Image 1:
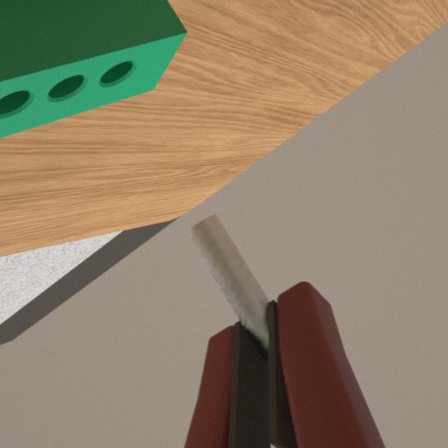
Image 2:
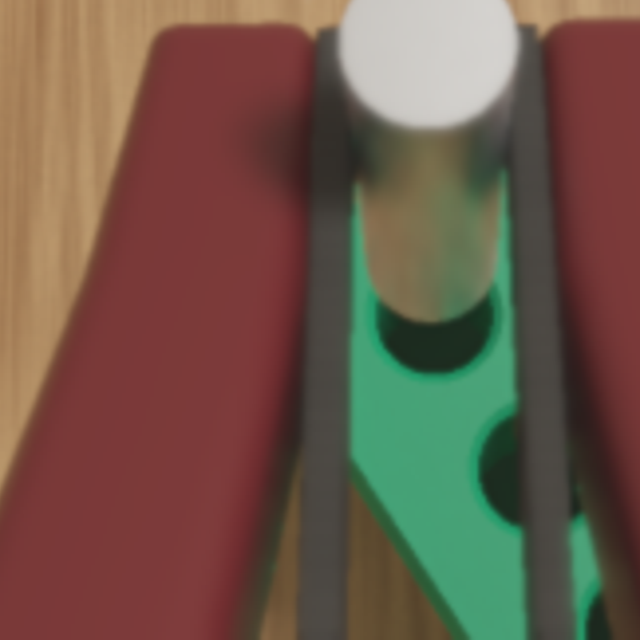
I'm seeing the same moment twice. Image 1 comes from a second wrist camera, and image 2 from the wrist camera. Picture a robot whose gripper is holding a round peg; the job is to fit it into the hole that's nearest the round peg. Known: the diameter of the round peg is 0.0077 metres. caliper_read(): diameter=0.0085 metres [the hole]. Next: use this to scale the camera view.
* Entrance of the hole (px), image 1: [118, 74]
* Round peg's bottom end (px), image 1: [201, 223]
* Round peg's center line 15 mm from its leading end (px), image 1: [237, 282]
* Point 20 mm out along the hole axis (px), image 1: [162, 146]
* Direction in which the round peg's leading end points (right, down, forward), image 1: [-0.53, -0.85, 0.10]
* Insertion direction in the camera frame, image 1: [-0.53, -0.84, 0.10]
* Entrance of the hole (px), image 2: [434, 314]
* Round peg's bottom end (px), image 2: [431, 255]
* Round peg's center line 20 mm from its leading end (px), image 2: [429, 175]
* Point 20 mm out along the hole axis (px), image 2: [432, 256]
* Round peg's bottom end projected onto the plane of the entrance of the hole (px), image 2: [434, 371]
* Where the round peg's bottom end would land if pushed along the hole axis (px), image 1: [108, 72]

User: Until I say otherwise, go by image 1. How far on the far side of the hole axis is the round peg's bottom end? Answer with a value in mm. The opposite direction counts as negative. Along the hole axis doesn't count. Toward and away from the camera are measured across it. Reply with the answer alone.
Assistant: -3.7

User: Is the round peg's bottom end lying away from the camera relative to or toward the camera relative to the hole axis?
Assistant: Toward

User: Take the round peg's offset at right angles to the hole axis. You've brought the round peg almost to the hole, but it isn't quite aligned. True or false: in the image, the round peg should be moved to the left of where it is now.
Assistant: False

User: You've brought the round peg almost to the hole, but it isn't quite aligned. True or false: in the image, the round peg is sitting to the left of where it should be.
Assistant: True

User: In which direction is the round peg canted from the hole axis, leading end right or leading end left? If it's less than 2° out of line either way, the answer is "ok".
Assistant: ok

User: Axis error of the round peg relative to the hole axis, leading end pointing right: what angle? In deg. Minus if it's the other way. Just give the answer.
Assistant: 0

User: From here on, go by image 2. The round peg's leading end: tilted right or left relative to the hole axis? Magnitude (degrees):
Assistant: 0°

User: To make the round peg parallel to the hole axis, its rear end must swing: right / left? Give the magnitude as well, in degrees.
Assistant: 0°
